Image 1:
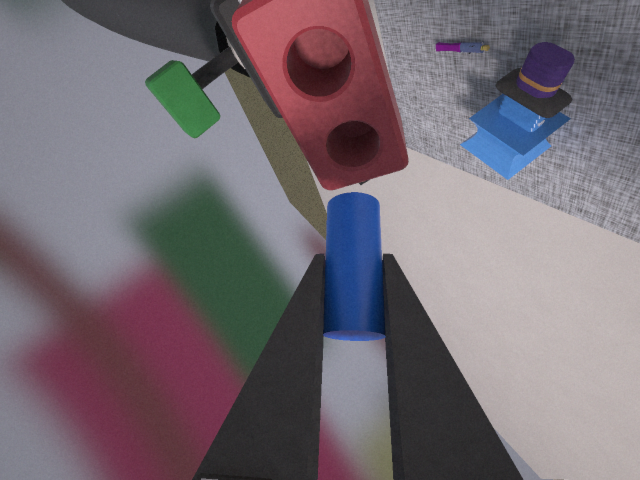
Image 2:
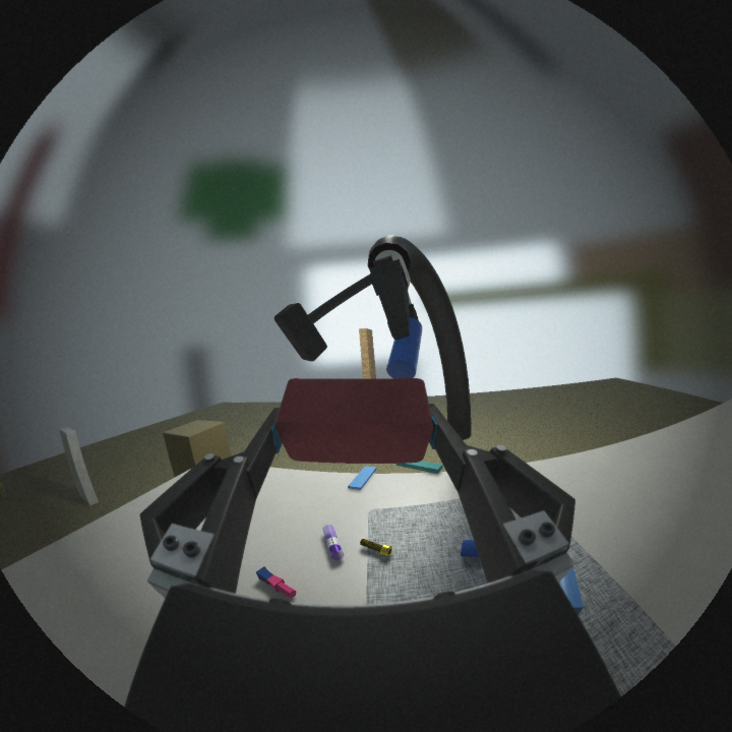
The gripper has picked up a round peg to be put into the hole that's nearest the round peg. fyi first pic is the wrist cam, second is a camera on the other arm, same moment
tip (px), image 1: x=353, y=206
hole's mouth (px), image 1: x=352, y=147
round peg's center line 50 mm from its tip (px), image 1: x=353, y=329
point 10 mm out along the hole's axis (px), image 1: x=352, y=161
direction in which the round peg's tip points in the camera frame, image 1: [0.05, -0.91, 0.42]
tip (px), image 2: x=401, y=371
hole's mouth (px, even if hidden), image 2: x=387, y=400
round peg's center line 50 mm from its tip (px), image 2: x=409, y=329
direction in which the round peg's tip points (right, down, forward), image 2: [-0.25, 0.70, -0.67]
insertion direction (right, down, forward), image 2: [-0.01, 0.66, -0.76]
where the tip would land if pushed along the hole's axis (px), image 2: x=404, y=396
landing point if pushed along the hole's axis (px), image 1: x=352, y=168

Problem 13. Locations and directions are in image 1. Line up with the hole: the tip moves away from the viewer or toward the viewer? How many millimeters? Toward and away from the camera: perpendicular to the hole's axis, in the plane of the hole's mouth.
toward, 11.2 mm

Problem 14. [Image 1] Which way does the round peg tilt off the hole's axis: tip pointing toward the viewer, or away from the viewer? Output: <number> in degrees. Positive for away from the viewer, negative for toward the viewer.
-14

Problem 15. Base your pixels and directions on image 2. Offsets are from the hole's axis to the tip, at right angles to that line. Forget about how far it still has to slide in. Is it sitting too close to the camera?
Yes

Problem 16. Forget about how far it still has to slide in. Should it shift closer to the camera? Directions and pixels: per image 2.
No

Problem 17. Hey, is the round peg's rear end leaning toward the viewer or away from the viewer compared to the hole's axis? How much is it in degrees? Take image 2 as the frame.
toward, 3°

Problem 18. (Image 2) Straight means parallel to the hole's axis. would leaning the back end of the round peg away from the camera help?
yes
